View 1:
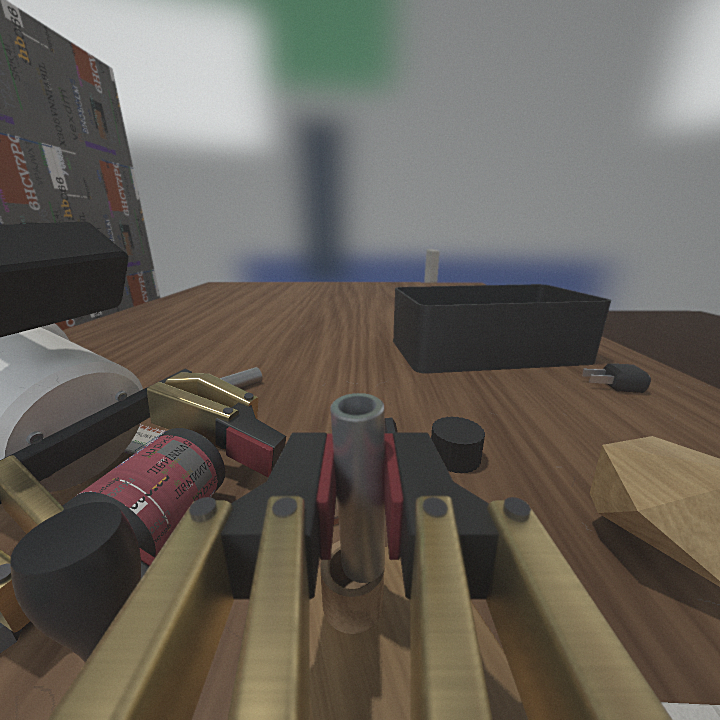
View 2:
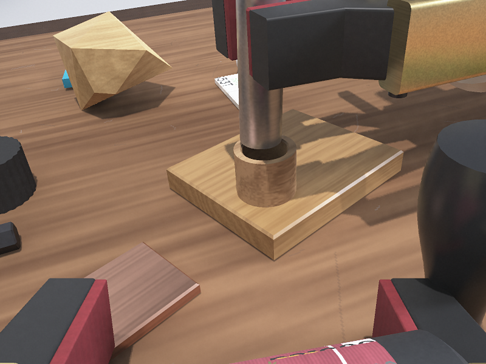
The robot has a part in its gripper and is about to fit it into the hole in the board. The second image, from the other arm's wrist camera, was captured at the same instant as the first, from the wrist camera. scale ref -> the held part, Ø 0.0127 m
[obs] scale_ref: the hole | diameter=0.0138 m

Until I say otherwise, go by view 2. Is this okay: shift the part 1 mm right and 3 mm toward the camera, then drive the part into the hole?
No. Tilt the part's top 2° left, pivoting on its tip. Then make that move, and guide it straight in.
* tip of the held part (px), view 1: (363, 561)
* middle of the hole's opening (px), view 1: (352, 564)
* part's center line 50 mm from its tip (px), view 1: (357, 415)
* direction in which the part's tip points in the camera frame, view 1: [0.03, 0.92, 0.38]
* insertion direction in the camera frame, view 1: [0.00, 0.93, 0.36]
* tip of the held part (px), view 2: (260, 138)
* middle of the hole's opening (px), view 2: (264, 147)
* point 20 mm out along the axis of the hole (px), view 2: (262, 84)
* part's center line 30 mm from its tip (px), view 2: (260, 40)
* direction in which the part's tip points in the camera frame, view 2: [0.02, 0.82, 0.58]
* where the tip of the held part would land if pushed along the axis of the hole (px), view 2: (260, 142)
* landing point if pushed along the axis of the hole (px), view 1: (363, 565)

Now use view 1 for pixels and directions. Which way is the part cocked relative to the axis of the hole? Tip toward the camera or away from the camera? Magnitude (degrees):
away, 2°

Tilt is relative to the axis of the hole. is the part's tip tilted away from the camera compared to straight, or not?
yes
